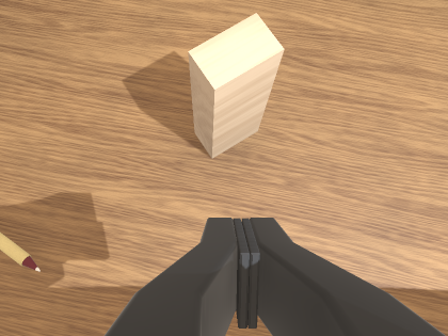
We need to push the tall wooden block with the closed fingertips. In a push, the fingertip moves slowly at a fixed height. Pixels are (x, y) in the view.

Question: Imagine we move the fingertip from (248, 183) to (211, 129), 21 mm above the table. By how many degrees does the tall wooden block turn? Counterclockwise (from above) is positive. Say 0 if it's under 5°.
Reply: -44
